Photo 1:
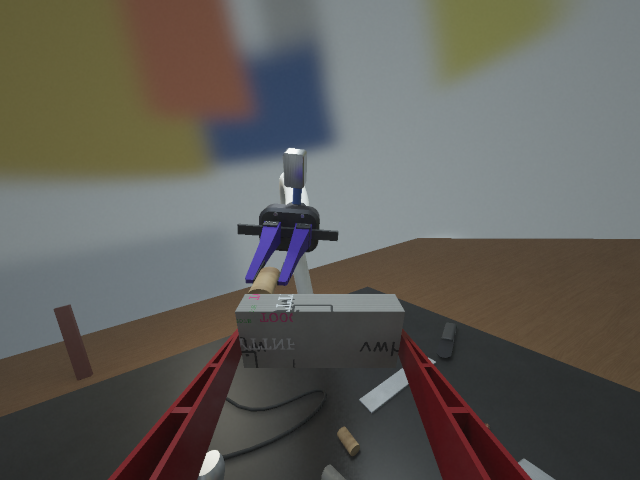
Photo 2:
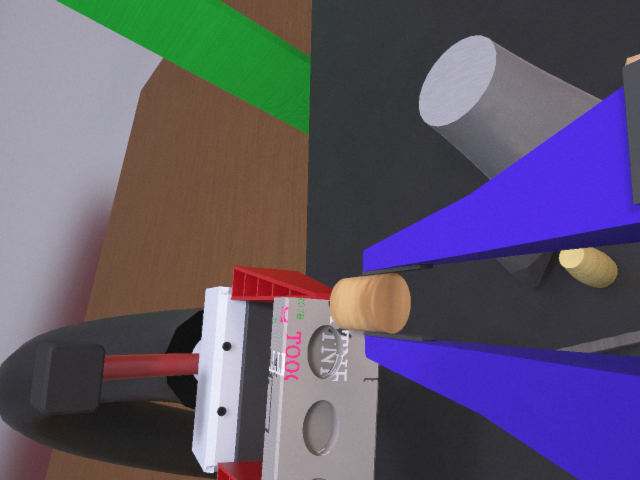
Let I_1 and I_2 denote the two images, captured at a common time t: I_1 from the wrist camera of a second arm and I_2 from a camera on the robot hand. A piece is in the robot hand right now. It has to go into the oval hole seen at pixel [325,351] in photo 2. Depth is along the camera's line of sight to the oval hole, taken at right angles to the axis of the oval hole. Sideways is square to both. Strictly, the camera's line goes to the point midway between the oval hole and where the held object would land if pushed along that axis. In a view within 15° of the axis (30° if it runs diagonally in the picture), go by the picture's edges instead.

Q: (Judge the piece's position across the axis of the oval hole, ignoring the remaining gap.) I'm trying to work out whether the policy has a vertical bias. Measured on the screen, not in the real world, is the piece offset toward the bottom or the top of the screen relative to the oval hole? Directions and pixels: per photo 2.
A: Top
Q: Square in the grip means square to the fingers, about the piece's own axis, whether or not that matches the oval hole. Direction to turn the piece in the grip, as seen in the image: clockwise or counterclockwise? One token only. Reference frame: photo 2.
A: counterclockwise
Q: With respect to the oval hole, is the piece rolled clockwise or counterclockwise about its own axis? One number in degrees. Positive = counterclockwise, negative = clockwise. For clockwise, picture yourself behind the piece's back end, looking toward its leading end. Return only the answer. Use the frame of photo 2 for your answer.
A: 0
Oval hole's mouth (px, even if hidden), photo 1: [280, 315]
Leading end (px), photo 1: [259, 296]
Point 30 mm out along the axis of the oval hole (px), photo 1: [287, 287]
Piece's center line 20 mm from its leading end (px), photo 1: [266, 280]
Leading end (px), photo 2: [345, 303]
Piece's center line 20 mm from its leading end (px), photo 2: [372, 303]
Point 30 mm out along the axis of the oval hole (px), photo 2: [360, 359]
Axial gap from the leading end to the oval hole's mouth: 18 mm
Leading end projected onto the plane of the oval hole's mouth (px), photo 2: [325, 303]
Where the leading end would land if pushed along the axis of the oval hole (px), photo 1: [251, 314]
